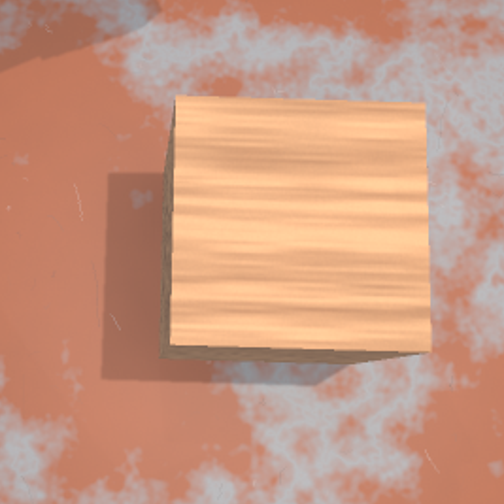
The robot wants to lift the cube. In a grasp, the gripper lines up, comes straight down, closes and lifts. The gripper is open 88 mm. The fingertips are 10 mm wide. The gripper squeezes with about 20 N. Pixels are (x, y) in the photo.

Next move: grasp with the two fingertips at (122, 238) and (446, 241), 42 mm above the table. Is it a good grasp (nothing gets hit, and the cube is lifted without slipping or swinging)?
Yes.
